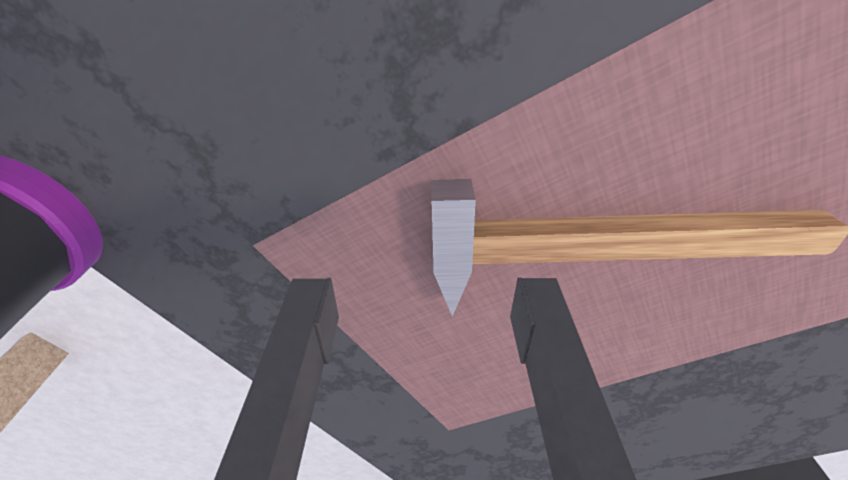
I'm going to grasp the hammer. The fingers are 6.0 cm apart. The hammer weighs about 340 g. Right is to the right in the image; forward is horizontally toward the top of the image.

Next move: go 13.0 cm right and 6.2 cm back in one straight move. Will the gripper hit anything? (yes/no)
no
